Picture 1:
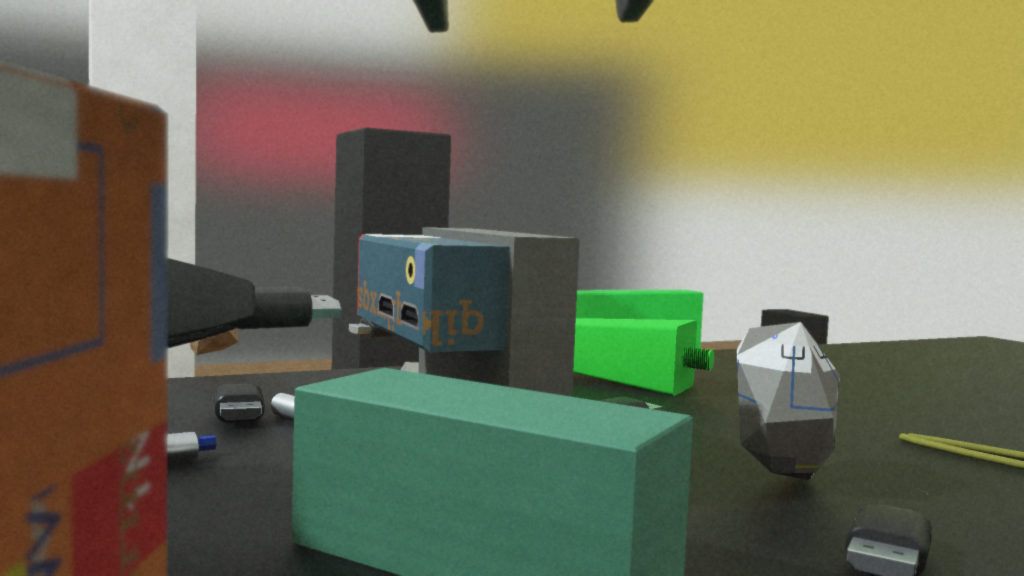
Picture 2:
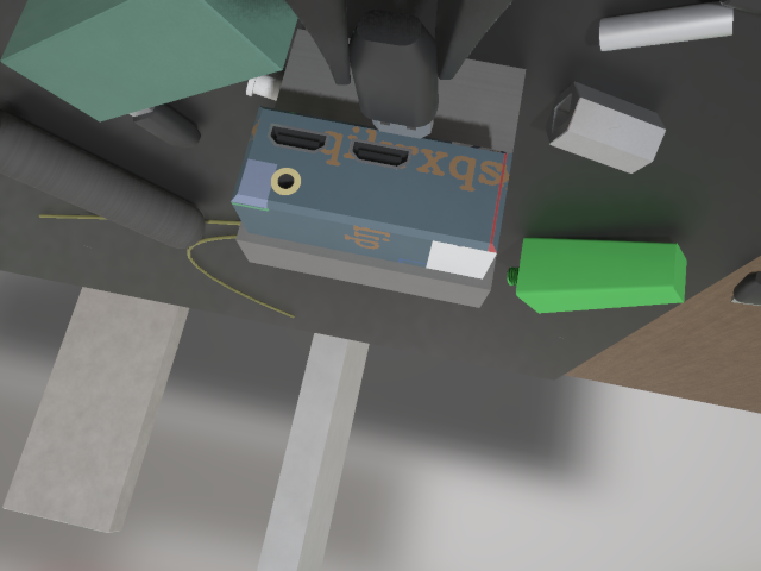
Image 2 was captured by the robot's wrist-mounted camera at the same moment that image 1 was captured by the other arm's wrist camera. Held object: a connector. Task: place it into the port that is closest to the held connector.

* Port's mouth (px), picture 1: (386, 305)
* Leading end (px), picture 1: (333, 305)
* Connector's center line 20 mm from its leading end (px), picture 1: (265, 307)
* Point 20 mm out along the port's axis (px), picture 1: (318, 306)
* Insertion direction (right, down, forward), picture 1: [0.90, 0.00, 0.43]
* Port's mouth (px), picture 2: (379, 154)
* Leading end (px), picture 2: (401, 127)
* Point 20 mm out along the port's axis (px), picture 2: (380, 112)
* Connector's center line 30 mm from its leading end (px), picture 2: (390, 42)
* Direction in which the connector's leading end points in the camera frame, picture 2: [0.10, 0.32, 0.94]
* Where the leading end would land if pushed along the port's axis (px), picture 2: (399, 156)
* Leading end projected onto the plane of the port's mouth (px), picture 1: (381, 304)
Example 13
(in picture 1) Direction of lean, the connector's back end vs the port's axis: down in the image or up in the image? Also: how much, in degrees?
Down, 0.7°
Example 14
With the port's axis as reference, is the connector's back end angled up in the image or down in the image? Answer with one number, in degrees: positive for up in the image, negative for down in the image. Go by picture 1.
-0.7
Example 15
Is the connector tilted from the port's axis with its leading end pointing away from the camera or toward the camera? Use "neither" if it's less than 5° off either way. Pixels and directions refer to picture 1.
Away
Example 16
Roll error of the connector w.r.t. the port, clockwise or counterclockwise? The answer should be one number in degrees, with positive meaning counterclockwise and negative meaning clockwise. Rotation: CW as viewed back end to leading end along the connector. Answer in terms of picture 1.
-3.5
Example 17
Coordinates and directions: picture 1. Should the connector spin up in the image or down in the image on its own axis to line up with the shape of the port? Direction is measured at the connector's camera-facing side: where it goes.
Up
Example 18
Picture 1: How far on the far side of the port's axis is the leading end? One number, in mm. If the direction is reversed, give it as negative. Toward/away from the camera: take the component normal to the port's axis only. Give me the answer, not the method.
5.1
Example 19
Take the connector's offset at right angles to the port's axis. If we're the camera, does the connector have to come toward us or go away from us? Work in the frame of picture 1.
toward us
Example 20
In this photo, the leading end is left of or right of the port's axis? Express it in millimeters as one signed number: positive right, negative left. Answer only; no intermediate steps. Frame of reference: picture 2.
5.1
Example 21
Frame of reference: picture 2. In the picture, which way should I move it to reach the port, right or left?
left
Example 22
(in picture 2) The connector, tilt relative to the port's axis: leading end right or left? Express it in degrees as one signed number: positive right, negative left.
6.3
